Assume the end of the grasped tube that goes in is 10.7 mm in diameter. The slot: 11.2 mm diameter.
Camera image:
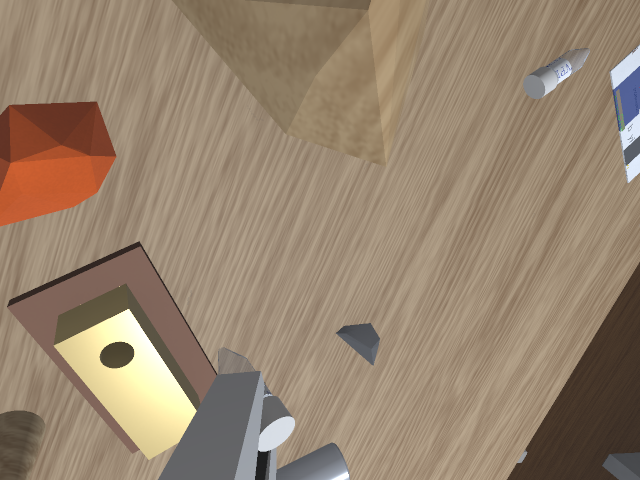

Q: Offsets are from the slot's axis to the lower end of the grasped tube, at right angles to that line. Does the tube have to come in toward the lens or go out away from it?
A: out

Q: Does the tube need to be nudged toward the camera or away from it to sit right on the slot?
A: Away from it

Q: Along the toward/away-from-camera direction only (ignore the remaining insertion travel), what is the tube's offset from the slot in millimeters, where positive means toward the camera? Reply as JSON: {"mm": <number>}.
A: {"mm": 3}

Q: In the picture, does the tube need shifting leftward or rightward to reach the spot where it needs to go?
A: It needs shifting leftward.

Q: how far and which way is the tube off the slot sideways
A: 33 mm right

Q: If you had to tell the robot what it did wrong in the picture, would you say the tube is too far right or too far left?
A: I'd say it's too far right.

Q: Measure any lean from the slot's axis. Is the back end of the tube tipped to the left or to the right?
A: right

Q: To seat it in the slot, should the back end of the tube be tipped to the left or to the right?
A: left

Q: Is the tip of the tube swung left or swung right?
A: It's swung left.

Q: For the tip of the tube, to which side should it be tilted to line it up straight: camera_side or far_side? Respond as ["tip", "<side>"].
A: ["tip", "far_side"]

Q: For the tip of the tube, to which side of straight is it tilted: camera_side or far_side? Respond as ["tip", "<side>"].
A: ["tip", "camera_side"]
